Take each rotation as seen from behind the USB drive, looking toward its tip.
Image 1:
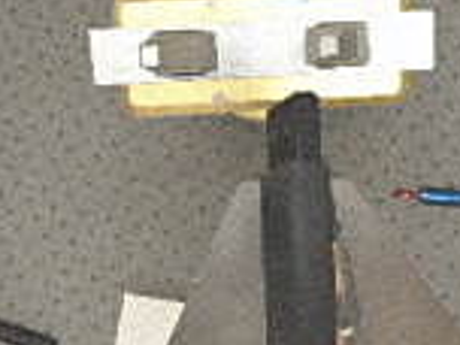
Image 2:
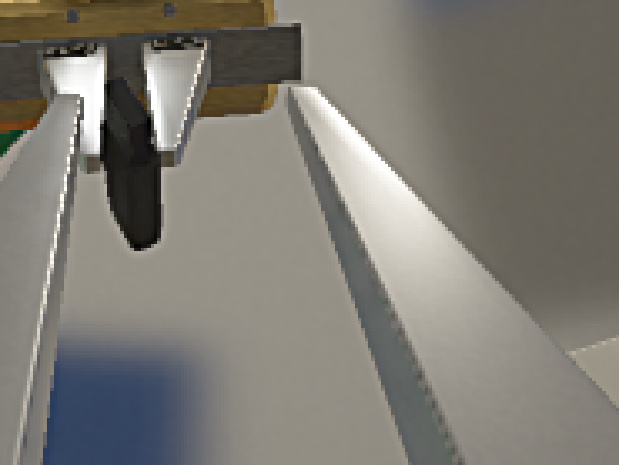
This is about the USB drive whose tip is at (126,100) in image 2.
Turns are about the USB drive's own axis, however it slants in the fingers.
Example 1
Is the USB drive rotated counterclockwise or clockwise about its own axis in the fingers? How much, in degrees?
Clockwise, 23 degrees

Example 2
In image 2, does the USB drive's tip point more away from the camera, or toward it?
Toward

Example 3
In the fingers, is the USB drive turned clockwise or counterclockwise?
Clockwise
